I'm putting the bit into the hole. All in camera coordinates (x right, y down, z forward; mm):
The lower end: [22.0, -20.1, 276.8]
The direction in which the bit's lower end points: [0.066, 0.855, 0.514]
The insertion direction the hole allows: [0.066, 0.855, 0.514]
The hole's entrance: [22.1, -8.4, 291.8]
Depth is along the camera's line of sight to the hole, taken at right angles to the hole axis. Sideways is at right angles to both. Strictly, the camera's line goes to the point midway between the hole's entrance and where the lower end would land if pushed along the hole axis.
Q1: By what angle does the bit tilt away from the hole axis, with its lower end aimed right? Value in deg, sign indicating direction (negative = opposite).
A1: 0

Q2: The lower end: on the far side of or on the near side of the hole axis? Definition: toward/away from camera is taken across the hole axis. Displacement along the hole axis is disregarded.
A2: Near side

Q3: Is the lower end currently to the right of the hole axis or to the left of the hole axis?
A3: Right
